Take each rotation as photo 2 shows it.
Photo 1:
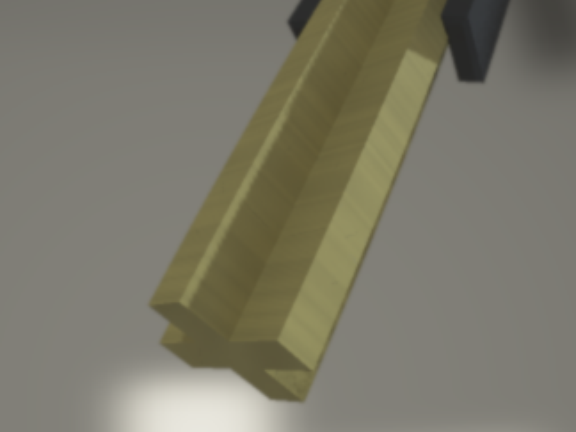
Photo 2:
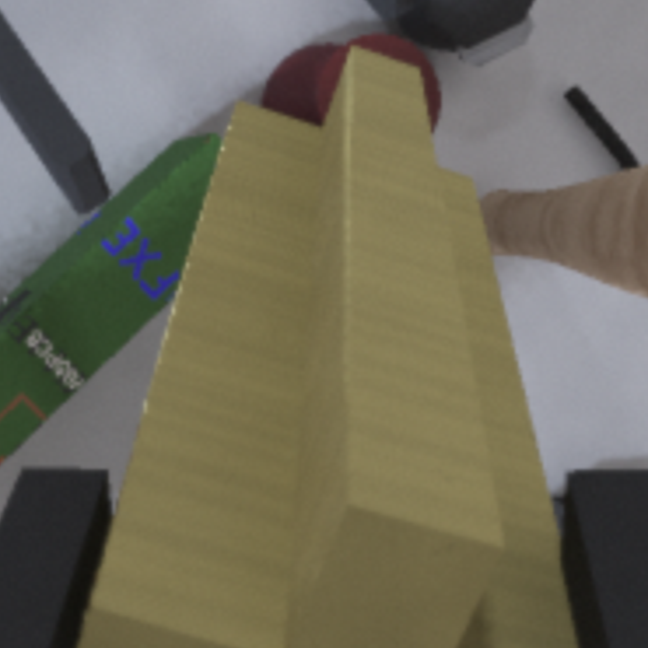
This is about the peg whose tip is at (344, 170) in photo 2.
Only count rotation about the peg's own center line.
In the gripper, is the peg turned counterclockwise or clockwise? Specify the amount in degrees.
Clockwise, 19 degrees
